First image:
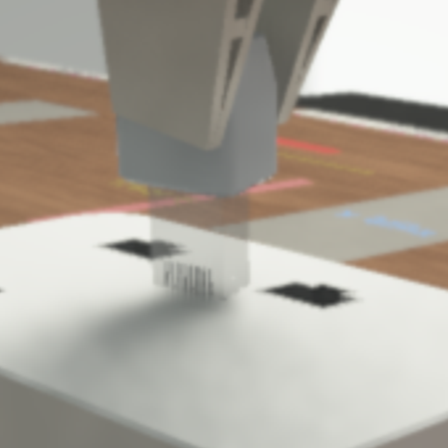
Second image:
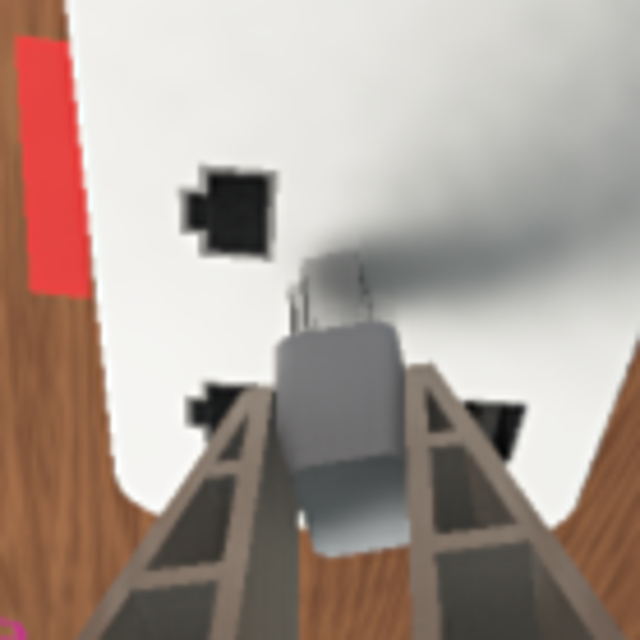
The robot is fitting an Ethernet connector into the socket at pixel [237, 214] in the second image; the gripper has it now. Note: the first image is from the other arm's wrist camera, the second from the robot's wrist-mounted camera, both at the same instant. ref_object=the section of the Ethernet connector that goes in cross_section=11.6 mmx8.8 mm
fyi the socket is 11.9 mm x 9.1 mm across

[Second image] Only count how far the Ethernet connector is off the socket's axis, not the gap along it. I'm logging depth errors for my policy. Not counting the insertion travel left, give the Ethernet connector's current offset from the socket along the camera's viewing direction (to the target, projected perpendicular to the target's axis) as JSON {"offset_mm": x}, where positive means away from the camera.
{"offset_mm": 9.0}
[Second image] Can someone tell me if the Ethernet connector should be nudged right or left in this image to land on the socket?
It should be nudged left.
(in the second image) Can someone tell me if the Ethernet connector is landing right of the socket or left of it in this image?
It's landing right of it.
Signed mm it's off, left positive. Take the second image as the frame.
-12.2 mm
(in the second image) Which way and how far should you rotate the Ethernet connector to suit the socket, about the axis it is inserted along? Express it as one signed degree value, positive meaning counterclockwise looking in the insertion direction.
-15°
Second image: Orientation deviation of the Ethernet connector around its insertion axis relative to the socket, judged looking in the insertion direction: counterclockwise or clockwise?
counterclockwise
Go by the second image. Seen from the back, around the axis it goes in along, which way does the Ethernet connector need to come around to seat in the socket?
Clockwise
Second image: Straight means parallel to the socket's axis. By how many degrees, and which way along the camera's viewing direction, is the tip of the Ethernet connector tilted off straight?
3° away from the camera
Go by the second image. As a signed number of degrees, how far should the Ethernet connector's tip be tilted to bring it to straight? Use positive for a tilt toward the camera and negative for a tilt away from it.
+3°
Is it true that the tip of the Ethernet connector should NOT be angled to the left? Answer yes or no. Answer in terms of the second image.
yes
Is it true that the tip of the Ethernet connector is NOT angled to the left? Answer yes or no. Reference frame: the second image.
no
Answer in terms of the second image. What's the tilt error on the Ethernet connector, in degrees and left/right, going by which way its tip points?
5° left
